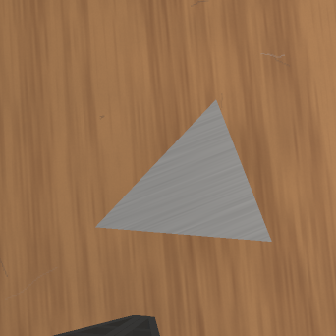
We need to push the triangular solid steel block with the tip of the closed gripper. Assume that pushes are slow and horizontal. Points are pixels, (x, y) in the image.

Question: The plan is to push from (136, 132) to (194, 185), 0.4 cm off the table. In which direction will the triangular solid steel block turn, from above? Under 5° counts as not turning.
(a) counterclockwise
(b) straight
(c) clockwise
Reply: b
